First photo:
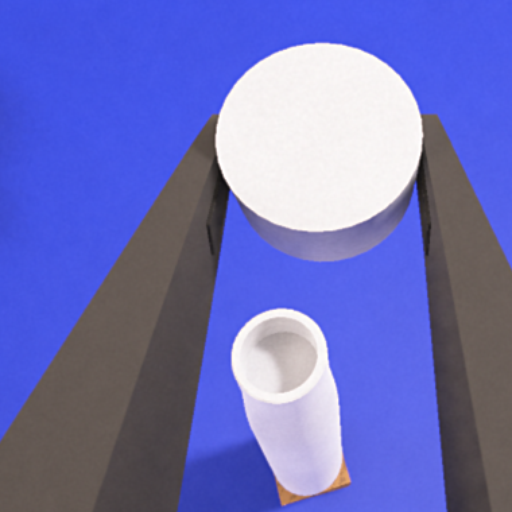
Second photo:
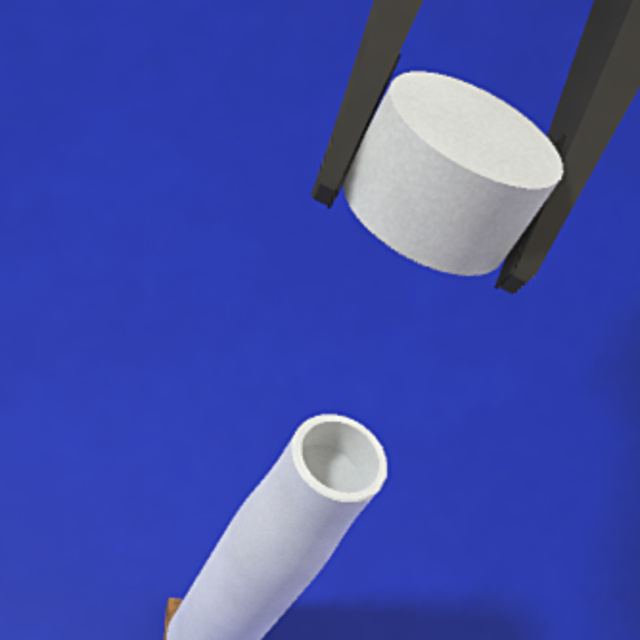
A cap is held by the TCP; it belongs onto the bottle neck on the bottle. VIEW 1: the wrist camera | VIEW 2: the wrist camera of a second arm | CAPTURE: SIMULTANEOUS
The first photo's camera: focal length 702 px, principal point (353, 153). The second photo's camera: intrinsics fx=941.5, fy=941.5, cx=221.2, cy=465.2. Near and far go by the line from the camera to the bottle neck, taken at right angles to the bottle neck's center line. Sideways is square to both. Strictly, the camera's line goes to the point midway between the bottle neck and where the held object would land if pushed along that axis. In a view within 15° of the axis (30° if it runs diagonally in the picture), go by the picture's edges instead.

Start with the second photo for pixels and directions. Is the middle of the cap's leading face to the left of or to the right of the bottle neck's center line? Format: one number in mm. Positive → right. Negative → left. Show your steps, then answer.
Leading end at (423, 216), bottle neck at (340, 456)
Gap along the axis ≈ 73.9 mm
Pushed straight on, it lands at (280, 448)
Its miss has a component of 54.3 px left
Scale that way ≈ 4.38 px/mm
Offset = 54.3 / 4.38 = 12.4 mm
Final answer: -12.4
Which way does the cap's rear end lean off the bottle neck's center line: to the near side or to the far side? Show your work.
If it were straight, the cap would be seen about 52° from end-on
It's seen about 63° from end-on
Its rear end leans 63 - 52 = 11° to the far side, so its leading end points to the near side
Final answer: Far side
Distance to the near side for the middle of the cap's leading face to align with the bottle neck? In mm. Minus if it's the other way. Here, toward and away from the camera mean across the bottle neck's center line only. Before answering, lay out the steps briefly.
The second photo: leading end at (423, 216), bottle neck at (340, 456)
The first photo: leading end at (325, 174), bottle neck at (279, 353)
Let g be the gap along the axis, d the offset away from the second photo's camera, and s the offset to the right in the second photo
s ≈ -12.4 mm
In the second photo it looks 39.2 mm out along the axis: 0.62 g + 0.79 d + 0.04 s = 39.2
In the first photo it looks 24.7 mm out along the axis: 0.33 g - 0.83 d + 0.46 s = 24.7
Solving: g = 73.5 mm, d = -7.4 mm
Final answer: -7.4
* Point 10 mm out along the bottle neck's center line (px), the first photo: (275, 340)
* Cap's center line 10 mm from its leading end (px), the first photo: (321, 150)
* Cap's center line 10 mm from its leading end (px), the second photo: (455, 164)
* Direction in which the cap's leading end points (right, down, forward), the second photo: [-0.33, 0.62, 0.71]
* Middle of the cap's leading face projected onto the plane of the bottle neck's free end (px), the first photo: (334, 333)
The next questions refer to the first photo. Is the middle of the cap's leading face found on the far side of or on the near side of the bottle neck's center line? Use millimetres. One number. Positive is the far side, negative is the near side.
2.5
